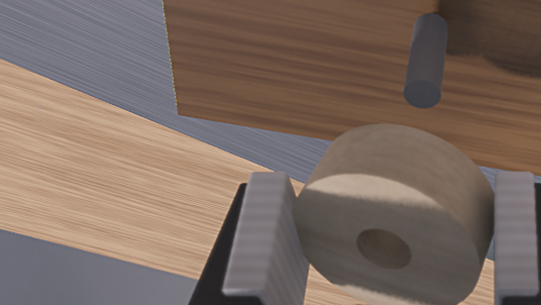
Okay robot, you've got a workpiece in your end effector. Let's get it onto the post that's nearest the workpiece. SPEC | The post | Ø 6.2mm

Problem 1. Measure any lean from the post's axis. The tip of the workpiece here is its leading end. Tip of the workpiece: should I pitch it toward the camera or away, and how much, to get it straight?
Toward, 3.1°

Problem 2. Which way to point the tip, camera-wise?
Toward the camera.

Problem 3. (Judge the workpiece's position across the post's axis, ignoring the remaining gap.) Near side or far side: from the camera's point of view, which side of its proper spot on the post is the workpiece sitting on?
Far side

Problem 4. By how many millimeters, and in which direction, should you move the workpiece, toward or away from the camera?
2.2 mm toward the camera

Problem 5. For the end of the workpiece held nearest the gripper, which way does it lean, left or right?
left

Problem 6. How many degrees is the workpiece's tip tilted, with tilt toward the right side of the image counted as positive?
13.0°

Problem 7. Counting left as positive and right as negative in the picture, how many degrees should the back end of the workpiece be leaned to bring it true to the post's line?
-13.0°
